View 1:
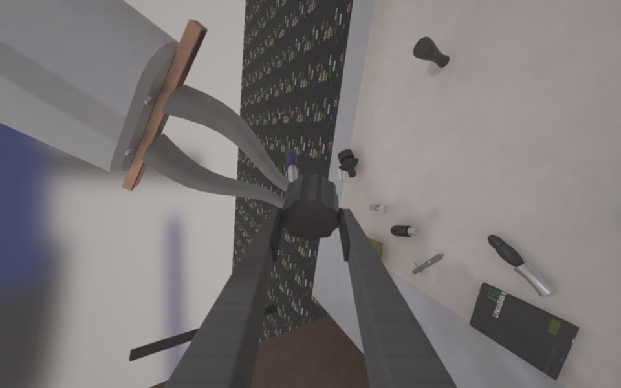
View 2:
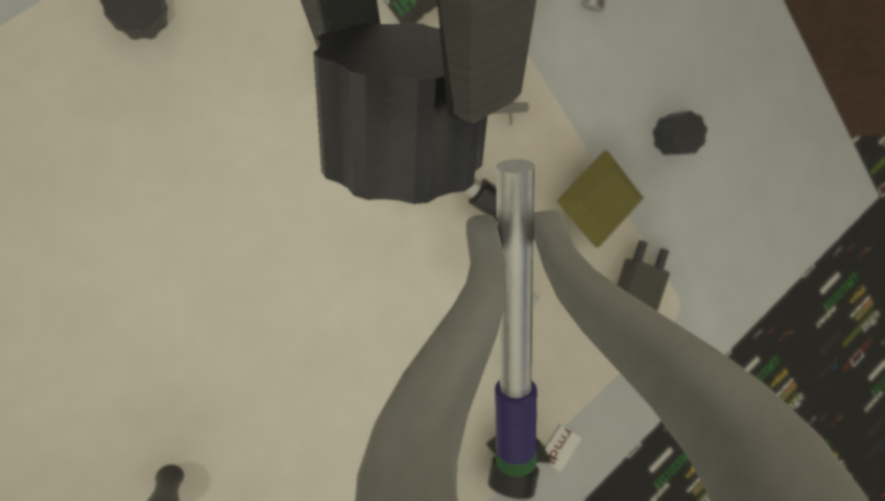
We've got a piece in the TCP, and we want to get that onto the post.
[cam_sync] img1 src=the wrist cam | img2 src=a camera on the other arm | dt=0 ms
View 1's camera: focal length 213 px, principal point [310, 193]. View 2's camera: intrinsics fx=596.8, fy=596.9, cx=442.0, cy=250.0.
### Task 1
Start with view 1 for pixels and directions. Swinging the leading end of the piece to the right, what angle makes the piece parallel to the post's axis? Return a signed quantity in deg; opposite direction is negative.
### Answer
-9.6
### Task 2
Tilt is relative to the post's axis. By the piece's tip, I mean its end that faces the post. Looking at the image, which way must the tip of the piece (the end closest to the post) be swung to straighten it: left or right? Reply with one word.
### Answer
left
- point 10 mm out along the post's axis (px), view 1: [296, 225]
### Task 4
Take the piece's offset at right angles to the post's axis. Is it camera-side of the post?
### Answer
Yes.
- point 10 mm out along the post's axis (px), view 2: [515, 121]
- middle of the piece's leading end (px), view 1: [312, 194]
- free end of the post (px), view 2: [515, 165]
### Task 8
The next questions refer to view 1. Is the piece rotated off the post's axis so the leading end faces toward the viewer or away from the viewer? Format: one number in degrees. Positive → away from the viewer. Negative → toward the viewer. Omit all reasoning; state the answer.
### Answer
0.0
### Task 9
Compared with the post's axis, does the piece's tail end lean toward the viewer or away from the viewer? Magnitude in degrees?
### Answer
0.0 degrees
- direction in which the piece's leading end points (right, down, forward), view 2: [-0.06, 0.81, 0.58]
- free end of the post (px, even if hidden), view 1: [295, 215]
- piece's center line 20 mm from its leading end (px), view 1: [310, 216]
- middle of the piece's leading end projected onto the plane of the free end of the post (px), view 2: [403, 183]
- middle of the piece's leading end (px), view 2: [401, 163]
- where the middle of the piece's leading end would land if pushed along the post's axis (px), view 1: [311, 190]
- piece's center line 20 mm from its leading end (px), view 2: [403, 67]
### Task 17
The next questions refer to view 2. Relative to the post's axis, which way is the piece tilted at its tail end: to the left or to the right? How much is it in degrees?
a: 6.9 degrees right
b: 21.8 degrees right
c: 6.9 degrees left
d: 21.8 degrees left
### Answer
a
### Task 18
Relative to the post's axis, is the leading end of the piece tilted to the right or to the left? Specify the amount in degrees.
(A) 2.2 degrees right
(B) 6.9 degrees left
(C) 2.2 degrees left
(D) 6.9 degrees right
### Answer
B
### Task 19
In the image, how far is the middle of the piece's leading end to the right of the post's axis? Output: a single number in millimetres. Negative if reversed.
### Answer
-24
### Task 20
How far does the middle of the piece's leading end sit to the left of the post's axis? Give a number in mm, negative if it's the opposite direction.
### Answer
24
